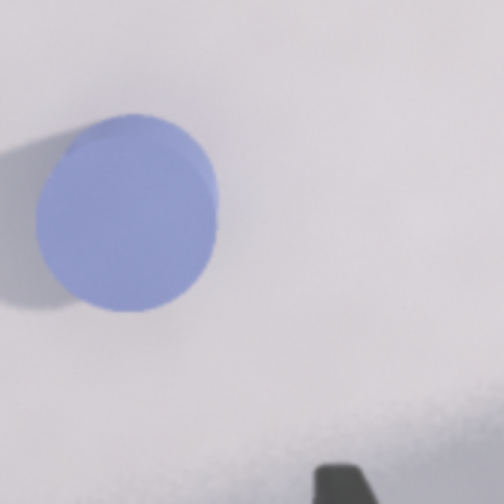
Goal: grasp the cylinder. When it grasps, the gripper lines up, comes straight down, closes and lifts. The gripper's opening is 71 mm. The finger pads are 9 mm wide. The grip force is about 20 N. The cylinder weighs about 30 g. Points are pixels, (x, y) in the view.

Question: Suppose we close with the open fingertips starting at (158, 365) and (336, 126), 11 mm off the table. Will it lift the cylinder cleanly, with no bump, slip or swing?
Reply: No
